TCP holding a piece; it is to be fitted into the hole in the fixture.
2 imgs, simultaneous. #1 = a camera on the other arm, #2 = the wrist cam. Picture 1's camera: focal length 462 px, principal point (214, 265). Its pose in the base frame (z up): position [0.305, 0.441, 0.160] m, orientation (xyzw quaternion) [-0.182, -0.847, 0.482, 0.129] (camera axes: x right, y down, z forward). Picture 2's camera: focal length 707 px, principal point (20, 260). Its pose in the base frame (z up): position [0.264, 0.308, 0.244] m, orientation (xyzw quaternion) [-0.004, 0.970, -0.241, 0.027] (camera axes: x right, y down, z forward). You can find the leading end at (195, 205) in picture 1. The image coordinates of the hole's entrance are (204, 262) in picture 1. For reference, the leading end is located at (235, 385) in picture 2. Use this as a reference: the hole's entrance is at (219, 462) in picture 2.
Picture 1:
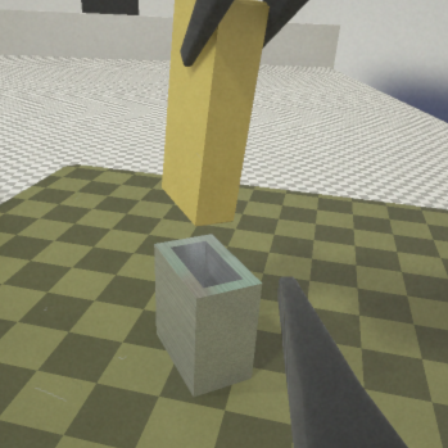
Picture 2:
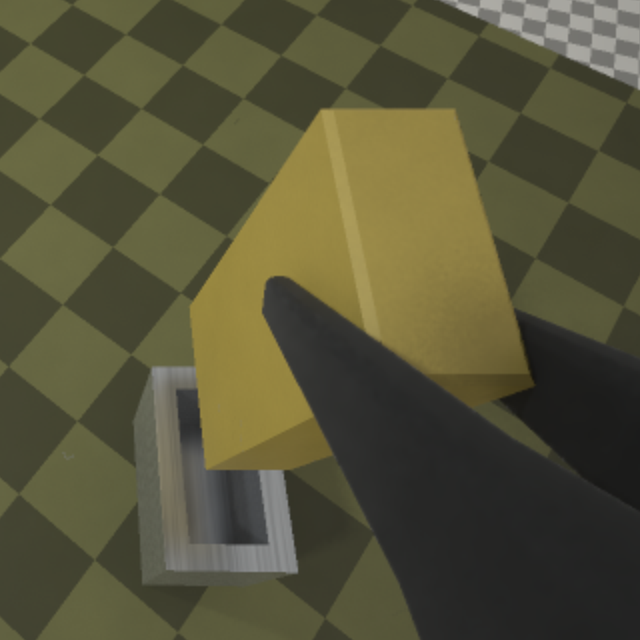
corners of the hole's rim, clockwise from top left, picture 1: (170, 247), (205, 240), (243, 279), (203, 288)
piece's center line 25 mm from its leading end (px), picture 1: (201, 155)
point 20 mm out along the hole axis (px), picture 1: (206, 224)
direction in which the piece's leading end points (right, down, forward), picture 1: [-0.13, 0.83, 0.54]
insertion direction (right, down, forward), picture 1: [-0.04, 0.86, 0.50]
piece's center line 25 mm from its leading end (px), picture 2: (268, 359)
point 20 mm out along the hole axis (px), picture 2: (236, 445)
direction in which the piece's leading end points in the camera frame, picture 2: [0.00, 0.39, 0.92]
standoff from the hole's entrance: 24.1 mm
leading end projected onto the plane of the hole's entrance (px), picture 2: (216, 413)
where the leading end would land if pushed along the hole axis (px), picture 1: (194, 249)
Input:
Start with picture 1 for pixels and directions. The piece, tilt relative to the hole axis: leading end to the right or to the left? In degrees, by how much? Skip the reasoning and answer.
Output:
4.7 degrees left
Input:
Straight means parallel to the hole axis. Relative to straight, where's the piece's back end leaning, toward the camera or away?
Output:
It's leaning toward the camera.
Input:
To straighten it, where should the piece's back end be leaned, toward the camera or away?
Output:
It should be leaned away from the camera.
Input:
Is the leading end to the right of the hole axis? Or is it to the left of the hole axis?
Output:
left
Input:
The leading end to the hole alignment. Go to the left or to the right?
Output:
right
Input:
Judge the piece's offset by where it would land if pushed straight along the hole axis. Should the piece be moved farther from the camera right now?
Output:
No
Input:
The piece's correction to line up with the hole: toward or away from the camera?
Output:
Toward
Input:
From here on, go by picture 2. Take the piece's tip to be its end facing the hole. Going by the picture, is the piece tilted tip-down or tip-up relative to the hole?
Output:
tip-up
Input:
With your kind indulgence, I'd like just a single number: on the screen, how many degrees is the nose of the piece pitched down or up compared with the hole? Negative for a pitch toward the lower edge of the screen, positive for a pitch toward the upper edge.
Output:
+4.8°
